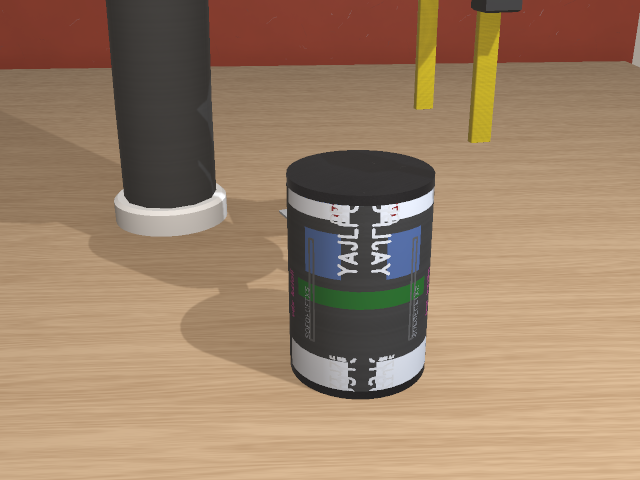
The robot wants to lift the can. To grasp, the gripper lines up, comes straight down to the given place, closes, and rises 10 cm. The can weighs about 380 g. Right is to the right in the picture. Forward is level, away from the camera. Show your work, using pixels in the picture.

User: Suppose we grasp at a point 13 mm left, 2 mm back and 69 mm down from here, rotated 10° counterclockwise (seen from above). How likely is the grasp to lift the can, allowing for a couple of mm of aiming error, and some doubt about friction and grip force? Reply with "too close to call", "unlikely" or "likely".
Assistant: Open fingertips: (388, 230) and (451, 274)
Their height above the table: 62 mm
Way in: clear.
The fingers overlap it by 48 mm from their tips.
They only catch its edge, so the first finger pushes it aside.
Answer: unlikely
